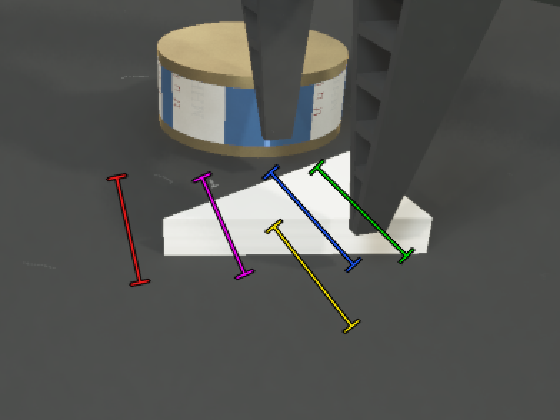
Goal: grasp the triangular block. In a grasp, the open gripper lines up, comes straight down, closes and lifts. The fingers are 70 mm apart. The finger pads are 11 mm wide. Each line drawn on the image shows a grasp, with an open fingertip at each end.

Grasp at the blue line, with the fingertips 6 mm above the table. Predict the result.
It's held firmly, and lifts cleanly.
